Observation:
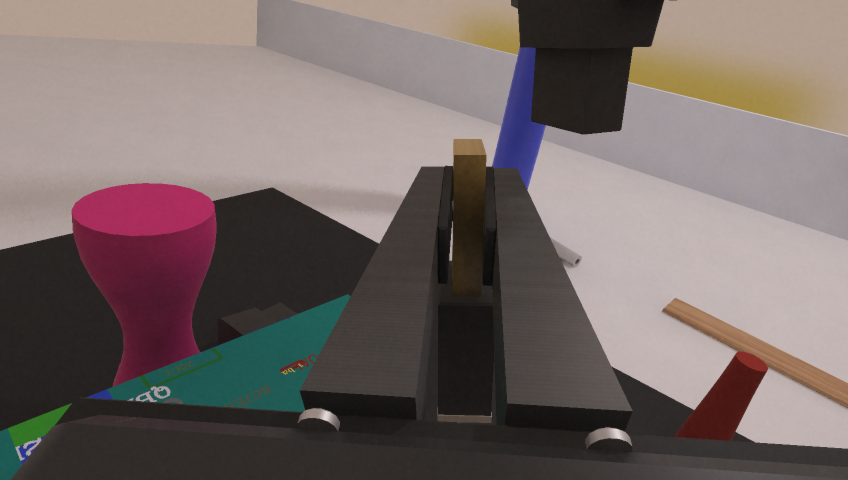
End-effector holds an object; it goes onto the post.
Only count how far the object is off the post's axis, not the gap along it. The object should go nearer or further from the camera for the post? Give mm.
Nearer, 16 mm.
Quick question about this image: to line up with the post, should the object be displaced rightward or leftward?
It should be displaced leftward.
